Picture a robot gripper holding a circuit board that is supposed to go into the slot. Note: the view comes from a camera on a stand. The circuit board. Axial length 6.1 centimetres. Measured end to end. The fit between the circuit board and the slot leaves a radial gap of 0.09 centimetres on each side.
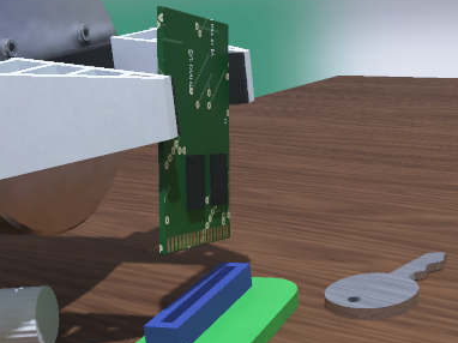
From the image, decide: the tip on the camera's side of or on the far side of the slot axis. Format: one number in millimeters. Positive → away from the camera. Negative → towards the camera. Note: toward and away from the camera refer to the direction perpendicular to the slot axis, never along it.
2.0
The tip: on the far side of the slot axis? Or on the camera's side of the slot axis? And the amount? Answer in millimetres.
far side, 2.0 mm
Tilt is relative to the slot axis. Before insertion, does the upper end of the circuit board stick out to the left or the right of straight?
right
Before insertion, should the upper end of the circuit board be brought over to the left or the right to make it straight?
left
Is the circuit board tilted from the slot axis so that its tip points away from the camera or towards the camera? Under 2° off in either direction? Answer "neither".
towards
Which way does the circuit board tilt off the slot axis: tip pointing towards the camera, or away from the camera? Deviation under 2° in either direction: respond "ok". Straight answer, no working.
towards
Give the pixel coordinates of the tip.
[197, 245]
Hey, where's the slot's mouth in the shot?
[201, 292]
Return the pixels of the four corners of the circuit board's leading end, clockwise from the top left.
[159, 254], [224, 237], [229, 237], [165, 254]
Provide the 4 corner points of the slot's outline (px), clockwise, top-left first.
[159, 322], [225, 266], [236, 266], [172, 322]
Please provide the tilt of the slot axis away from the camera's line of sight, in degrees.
69.3°
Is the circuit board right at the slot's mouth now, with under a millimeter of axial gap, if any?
no
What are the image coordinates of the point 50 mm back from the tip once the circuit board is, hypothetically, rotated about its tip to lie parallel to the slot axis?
[174, 57]
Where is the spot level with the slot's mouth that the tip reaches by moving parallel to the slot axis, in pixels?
[202, 289]
